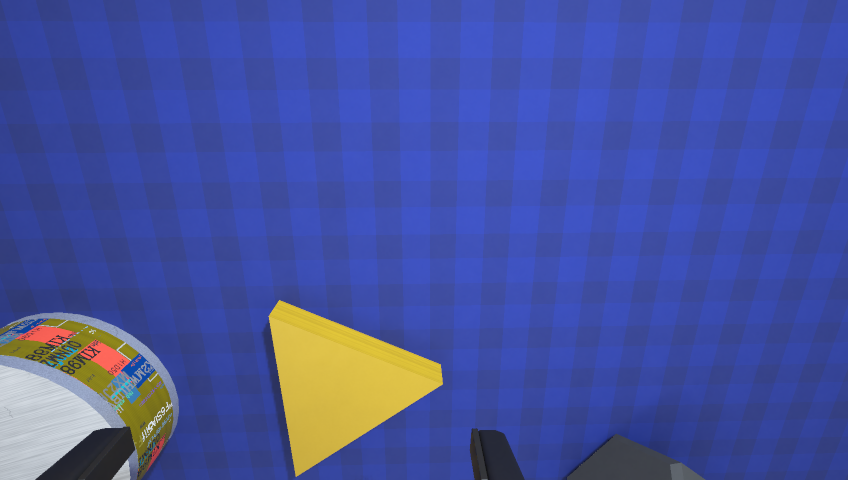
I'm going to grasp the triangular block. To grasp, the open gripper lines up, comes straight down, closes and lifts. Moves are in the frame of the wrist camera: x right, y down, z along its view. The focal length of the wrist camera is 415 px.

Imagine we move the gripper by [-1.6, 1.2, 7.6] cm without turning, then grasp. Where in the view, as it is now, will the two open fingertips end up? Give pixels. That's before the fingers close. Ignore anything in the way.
[221, 380] and [413, 382]

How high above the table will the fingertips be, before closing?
1.0 cm

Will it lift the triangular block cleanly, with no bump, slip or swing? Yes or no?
No
